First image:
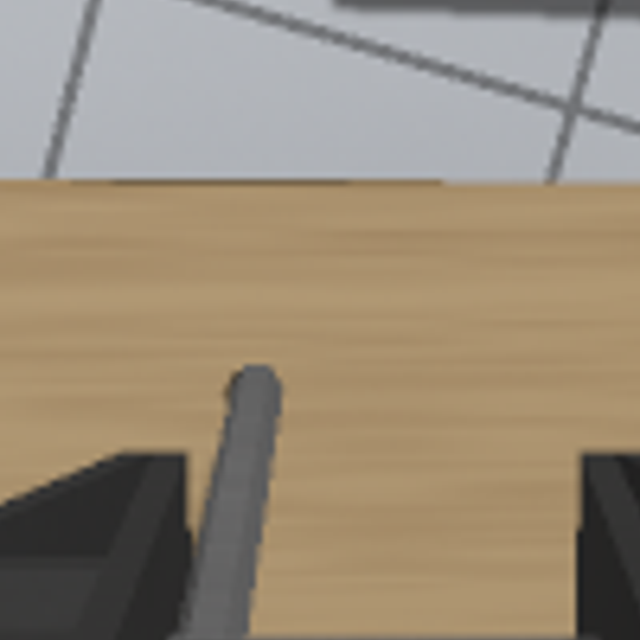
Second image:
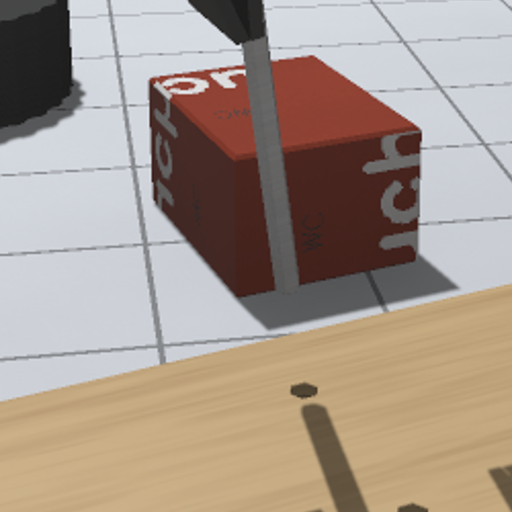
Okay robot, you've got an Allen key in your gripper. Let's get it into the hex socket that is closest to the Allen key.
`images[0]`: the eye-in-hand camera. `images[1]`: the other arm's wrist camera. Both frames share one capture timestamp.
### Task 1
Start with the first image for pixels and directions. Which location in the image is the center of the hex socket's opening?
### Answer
(249, 396)

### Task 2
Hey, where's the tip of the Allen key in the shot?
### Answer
(257, 387)

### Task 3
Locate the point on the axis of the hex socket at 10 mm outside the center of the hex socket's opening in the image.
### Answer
(268, 418)

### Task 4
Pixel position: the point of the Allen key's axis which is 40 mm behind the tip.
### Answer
(221, 584)

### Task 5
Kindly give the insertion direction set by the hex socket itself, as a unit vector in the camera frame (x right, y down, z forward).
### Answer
[-0.16, -0.22, 0.96]

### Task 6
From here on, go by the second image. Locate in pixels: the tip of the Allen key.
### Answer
(287, 287)

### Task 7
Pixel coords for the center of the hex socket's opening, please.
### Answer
(304, 390)

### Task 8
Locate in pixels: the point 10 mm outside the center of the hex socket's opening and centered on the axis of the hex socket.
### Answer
(303, 317)

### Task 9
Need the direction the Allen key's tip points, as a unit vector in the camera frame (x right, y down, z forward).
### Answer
[0.10, 0.88, 0.47]

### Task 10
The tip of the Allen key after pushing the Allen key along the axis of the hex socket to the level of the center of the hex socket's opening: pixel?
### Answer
(288, 382)

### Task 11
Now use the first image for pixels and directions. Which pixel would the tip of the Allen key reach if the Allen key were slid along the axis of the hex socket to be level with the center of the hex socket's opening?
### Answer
(234, 360)

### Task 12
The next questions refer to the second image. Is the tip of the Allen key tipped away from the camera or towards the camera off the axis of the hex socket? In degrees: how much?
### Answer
away, 9°

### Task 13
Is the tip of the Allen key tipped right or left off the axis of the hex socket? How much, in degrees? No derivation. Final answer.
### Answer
right, 6°

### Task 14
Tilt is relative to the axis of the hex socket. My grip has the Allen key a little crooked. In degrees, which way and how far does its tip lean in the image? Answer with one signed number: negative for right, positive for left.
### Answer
-6°

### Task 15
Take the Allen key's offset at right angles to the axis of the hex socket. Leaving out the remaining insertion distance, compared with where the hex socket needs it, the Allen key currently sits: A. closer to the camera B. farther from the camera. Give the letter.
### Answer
B

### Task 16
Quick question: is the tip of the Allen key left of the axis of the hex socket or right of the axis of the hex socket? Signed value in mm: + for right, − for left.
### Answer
-1.9

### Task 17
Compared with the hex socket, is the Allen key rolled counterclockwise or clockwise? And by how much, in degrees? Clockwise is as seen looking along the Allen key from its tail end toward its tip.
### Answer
Hard to tell from this view: probably between 10° clockwise and 21° counterclockwise. I'd look again from closer, or from another side.

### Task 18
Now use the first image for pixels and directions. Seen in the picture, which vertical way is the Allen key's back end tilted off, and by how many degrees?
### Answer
Down, 6°
